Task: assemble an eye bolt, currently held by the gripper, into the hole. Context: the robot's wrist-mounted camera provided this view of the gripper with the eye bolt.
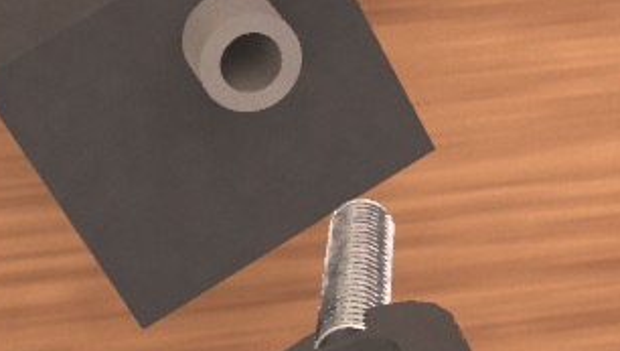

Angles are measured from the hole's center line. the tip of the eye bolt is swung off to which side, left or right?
right

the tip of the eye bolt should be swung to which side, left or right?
left

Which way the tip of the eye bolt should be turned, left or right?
It should be turned to the left.

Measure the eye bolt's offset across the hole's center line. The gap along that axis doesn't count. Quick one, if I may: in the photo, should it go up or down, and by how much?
Up, 12.9 mm

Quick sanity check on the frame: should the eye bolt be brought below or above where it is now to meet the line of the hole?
Above

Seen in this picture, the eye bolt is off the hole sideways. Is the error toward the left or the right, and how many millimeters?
Toward the right, 6.8 mm

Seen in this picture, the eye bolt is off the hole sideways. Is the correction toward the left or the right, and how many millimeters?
Toward the left, 6.8 mm
